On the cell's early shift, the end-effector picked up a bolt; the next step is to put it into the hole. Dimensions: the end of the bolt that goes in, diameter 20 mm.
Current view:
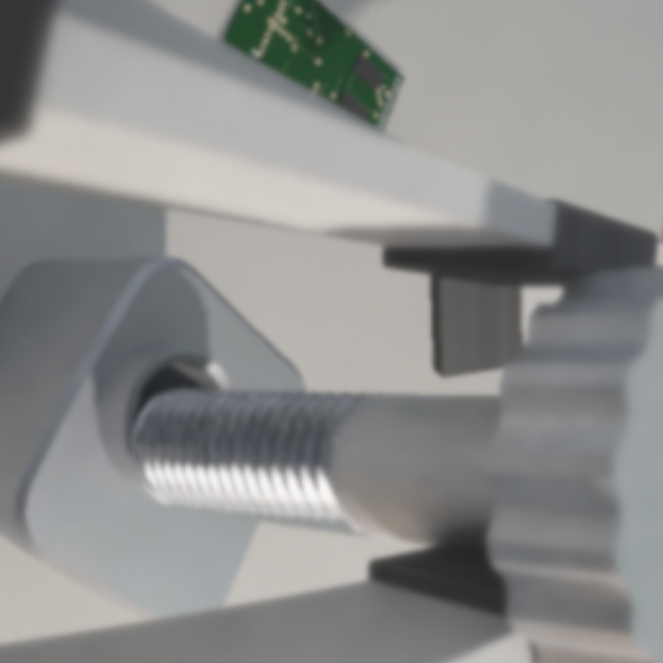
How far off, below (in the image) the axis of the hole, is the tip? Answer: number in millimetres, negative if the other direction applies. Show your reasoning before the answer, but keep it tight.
Tip at [175, 447], hole at [186, 422]
Gap along the axis ≈ 0.9 mm
Pushed straight in, it lands at [172, 446]
Its miss has a component of 27.5 px toward the bottom of the picture
Scale that way ≈ 5.83 px/mm
Offset = 27.5 / 5.83 = 4.7 mm
So: 4.7
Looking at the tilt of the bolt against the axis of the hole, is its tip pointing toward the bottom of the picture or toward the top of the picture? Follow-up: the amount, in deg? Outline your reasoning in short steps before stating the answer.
Tip at [175, 447]
50 mm back along its center line: [373, 465]
If it were straight, that would be at [366, 495]
The difference has a component of 30.7 px toward the top of the picture
At about 7.39 px/mm, that's 30.7 / 7.39 = 4.2 mm
Its back end leans asin(4.2 / 50) = 5° that way, so its tip points toward the bottom of the picture
So: 5° down
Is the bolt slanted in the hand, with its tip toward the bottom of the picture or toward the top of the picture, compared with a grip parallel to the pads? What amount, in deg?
5° down
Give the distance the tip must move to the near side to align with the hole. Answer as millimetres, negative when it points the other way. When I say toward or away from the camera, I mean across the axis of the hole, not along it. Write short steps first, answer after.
Tip at [175, 447], hole at [186, 422]
Gap along the axis ≈ 0.9 mm
Pushed straight in, it lands at [172, 446]
Its miss has a component of 9.4 px to the near side
Scale that way ≈ 4.59 px/mm
Offset = 9.4 / 4.59 = 2.0 mm
So: -2.0
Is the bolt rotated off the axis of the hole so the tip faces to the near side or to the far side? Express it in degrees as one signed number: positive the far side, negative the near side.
-1
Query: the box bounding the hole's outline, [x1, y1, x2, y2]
[138, 362, 231, 480]
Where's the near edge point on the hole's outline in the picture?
[140, 409]
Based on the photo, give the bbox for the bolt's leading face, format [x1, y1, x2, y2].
[132, 394, 214, 500]
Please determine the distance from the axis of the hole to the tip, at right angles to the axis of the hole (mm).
5.1
